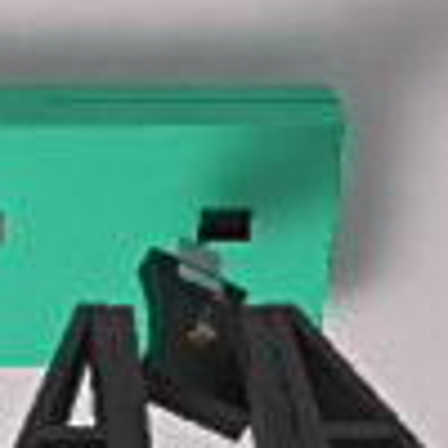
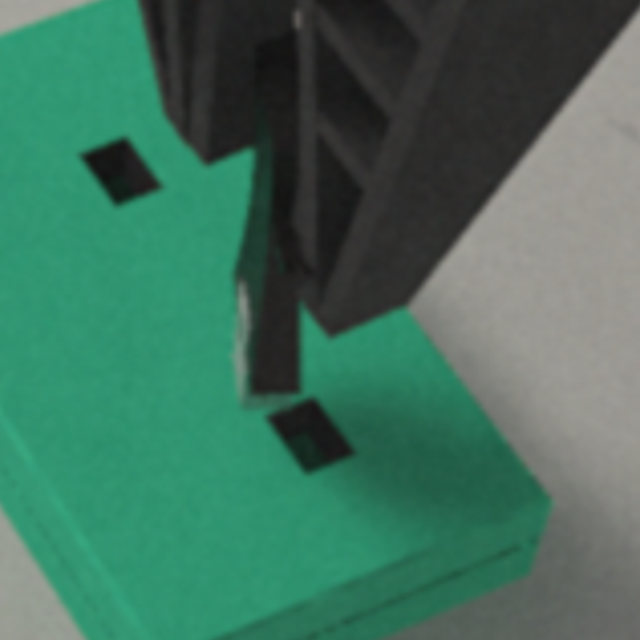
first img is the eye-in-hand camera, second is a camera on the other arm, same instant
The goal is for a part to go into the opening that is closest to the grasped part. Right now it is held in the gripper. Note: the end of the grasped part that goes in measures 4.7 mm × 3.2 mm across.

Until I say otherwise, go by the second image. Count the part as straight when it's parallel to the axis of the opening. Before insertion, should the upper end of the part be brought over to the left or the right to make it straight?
right

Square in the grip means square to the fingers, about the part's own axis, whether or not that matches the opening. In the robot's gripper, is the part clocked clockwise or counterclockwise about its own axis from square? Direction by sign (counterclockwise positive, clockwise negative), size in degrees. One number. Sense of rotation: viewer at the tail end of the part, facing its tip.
-25

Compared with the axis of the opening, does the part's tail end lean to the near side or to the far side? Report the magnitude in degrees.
far side, 6°

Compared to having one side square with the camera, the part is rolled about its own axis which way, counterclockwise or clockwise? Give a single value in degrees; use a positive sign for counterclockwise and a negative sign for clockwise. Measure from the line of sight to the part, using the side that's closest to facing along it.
+10

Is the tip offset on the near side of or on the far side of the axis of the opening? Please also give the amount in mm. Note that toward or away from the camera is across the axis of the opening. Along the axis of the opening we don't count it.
far side, 1.3 mm

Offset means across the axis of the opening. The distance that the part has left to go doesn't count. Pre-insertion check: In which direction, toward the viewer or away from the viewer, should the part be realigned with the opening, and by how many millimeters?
Toward the viewer, 1.3 mm

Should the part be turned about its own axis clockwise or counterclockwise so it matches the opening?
counterclockwise

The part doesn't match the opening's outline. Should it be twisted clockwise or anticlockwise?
anticlockwise

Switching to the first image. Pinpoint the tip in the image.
[193, 256]

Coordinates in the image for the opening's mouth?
[224, 226]

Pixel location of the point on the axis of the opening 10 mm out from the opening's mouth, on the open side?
[238, 278]

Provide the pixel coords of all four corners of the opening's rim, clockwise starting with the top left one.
[199, 209], [252, 209], [249, 242], [196, 243]

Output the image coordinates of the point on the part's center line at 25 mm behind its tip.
[192, 402]

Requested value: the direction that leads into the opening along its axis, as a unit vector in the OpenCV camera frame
[-0.01, -0.52, 0.85]

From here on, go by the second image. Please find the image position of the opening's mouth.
[310, 435]

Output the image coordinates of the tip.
[262, 384]

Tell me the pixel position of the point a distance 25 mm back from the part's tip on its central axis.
[290, 94]

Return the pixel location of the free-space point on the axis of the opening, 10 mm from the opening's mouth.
[330, 341]

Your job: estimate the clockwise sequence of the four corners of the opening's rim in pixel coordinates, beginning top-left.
[263, 415], [314, 394], [357, 454], [305, 475]

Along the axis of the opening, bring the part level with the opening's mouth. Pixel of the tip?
[257, 408]

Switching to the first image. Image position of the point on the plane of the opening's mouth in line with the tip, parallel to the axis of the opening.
[190, 243]

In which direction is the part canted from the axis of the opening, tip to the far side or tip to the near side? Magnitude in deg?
far side, 2°

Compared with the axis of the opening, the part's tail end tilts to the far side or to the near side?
near side

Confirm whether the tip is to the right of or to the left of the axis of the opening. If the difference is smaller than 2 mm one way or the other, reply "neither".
left
